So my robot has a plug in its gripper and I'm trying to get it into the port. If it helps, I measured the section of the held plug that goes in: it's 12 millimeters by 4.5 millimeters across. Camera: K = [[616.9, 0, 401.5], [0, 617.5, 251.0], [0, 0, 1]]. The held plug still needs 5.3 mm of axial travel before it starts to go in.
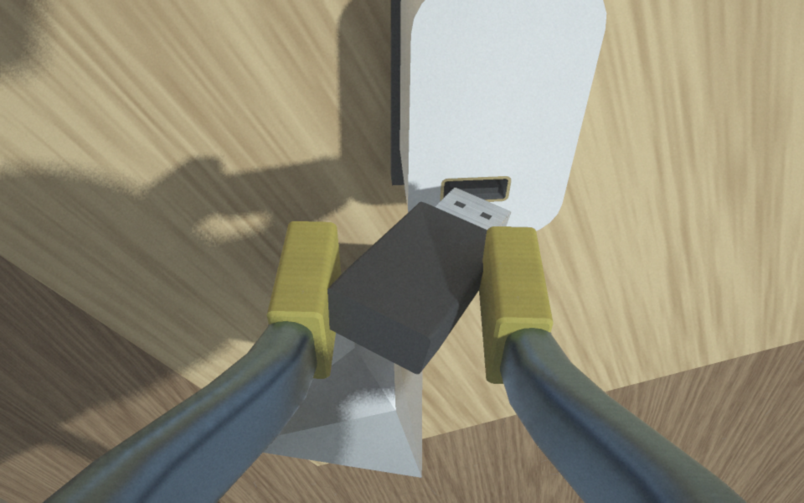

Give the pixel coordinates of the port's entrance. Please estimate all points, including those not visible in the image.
(475, 190)

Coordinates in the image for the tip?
(479, 208)

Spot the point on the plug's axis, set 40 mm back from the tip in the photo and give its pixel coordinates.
(385, 317)

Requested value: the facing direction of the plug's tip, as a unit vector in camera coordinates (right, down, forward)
[0.43, -0.44, 0.79]

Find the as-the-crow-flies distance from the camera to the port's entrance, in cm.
12.4 cm

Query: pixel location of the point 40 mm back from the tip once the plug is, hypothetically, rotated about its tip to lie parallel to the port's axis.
(525, 386)

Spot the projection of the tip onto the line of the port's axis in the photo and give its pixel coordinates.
(479, 207)

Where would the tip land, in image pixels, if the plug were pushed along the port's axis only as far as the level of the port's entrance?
(475, 191)

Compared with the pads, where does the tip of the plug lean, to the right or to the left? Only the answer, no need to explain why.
right

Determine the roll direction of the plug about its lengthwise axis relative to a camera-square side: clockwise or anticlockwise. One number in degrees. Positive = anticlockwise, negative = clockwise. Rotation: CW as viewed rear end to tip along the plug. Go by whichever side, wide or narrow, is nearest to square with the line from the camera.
19.7

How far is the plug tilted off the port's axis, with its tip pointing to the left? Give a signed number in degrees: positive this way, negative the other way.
-24.4

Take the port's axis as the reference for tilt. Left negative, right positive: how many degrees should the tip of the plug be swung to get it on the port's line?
-24.4°

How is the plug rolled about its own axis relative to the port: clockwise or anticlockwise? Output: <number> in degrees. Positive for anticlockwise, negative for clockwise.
-10.1

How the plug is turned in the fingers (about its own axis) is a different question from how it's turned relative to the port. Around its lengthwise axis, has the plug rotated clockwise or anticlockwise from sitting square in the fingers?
clockwise

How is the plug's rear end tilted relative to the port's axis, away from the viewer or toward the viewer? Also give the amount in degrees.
toward, 23.8°
